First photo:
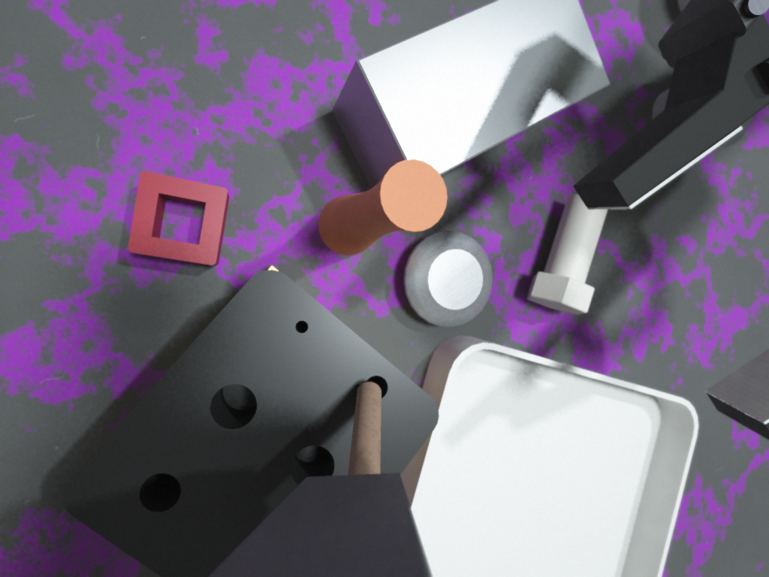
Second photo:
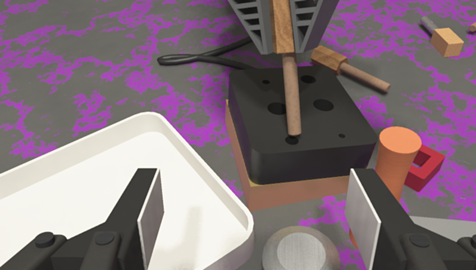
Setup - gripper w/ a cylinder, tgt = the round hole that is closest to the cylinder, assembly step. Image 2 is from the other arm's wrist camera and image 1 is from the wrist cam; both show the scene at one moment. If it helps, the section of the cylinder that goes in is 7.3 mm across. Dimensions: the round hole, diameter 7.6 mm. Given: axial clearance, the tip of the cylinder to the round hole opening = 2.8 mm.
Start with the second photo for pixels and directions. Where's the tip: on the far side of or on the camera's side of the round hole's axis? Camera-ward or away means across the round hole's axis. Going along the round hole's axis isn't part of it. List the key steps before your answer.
The second photo: tip at (294, 134), round hole at (291, 140)
The first photo: tip at (369, 390), round hole at (375, 387)
Let g be the gap along the axis, d the offset away from the second photo's camera, and s the offset to the right in the second photo
s ≈ 0.9 mm
In the second photo it looks 3.7 mm out along the axis: 0.76 g + 0.65 d = 3.7
In the first photo it looks -2.0 mm across the axis (right is positive): -0.96 d + 0.29 s = -2.0
Solving: g = 2.9 mm, d = 2.4 mm
Answer: far side
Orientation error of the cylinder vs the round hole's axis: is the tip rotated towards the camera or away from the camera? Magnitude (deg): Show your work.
If it were straight, the cylinder would be seen about 51° from end-on
It's seen about 71° from end-on
Its rear end leans 71 - 51 = 20° away from the camera, so its tip points towards the camera
Answer: towards, 20°
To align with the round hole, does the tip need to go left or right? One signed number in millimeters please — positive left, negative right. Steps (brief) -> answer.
Tip at (294, 134), round hole at (291, 140)
Gap along the axis ≈ 2.8 mm
Pushed straight in, it lands at (294, 137)
Its miss has a component of 1.7 px right
Scale that way ≈ 1.81 px/mm
Offset = 1.7 / 1.81 = 0.9 mm
Answer: 0.9
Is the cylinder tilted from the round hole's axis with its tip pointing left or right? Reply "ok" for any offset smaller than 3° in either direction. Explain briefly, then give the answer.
Tip at (294, 134)
50 mm back along its center line: (288, 42)
If it were straight, that would be at (310, 53)
The difference has a component of 25.0 px left
At about 2.05 px/mm, that's 25.0 / 2.05 = 12.2 mm
Its rear end leans asin(12.2 / 50) = 14° that way, so its tip points right
Answer: right
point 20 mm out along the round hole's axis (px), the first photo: (390, 403)
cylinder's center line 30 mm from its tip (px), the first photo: (364, 464)
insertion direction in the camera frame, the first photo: [-0.20, 0.04, 0.98]
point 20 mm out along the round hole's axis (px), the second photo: (297, 111)
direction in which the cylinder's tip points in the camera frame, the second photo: [0.12, 0.94, 0.31]
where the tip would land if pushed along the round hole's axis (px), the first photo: (367, 388)
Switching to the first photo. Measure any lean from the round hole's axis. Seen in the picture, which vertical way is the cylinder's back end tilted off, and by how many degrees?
Down, 21°
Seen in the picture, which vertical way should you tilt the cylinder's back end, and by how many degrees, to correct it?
Up, 21°
